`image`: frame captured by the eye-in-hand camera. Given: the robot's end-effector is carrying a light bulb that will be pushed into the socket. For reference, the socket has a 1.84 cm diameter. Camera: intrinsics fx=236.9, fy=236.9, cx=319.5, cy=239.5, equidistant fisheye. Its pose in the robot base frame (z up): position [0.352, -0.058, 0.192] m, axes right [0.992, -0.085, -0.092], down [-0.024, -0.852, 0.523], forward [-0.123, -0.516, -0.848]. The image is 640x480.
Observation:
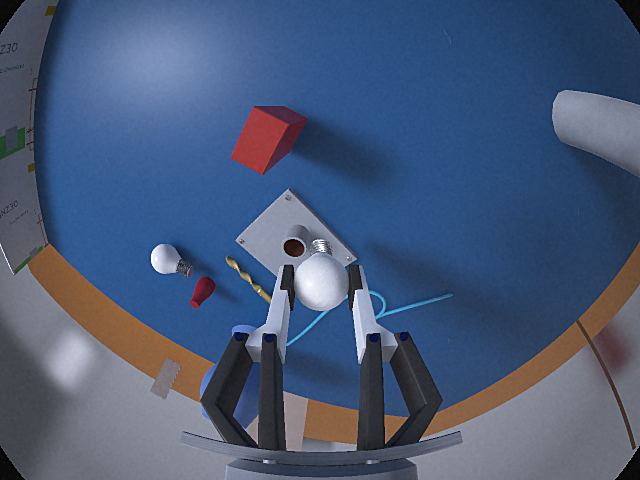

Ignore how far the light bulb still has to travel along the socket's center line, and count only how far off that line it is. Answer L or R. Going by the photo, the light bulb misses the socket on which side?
R
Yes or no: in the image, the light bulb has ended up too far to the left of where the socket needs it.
No
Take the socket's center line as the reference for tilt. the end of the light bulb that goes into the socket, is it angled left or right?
left
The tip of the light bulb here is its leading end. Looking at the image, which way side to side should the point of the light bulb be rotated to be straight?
Right
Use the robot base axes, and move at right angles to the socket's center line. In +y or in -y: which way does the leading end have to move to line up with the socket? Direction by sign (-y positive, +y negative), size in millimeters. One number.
9.1
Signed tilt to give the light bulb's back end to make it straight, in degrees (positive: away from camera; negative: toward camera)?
-3°
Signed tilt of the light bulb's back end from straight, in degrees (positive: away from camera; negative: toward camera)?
+3°
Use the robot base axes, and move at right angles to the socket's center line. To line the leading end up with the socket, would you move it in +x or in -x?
-x
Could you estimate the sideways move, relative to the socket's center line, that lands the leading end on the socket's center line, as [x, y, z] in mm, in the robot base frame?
[-25.3, -9.1, 0.0]
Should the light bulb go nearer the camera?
No
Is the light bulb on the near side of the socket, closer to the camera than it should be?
Yes
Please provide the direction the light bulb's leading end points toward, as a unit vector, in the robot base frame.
[-0.08, 0.07, -0.99]
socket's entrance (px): (293, 248)
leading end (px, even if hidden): (321, 247)
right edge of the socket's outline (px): (304, 250)
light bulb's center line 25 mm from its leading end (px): (321, 269)
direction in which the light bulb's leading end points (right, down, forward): [0.00, -0.58, 0.81]
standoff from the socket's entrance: 13.0 mm
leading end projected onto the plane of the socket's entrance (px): (322, 238)
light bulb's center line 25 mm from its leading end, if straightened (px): (318, 267)
